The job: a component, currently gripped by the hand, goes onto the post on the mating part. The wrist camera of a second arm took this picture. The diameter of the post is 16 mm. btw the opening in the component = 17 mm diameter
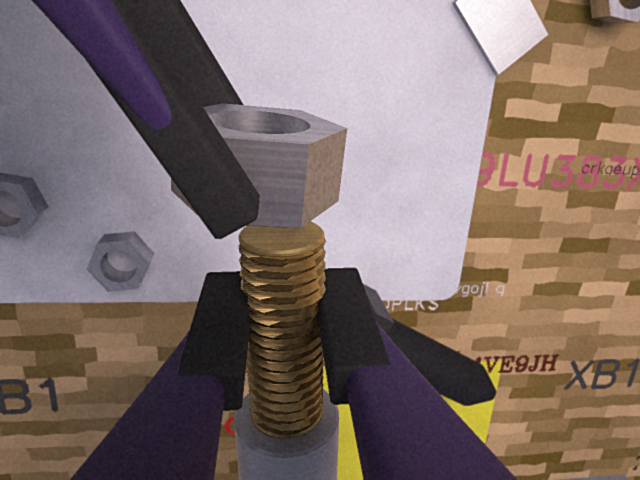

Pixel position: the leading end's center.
[256, 197]
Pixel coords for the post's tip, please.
[281, 232]
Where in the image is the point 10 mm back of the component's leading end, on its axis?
[258, 142]
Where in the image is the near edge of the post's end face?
[283, 250]
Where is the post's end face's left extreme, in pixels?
[240, 233]
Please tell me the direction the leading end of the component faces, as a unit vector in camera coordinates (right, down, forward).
[-0.10, 0.90, 0.42]
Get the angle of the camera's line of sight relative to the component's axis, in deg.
69
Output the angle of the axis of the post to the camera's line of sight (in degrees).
66
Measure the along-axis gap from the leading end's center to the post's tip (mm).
5.6
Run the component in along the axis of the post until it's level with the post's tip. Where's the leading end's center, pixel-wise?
[257, 226]
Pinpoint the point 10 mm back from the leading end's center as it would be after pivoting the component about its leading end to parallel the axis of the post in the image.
[253, 142]
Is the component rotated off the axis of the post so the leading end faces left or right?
Left
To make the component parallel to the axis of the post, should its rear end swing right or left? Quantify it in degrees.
5 degrees left
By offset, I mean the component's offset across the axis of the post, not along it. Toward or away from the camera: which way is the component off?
Away from the camera
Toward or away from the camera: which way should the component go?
Toward the camera
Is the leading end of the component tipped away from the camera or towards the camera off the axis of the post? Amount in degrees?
1 degree away
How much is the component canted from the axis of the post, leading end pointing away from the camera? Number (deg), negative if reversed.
1
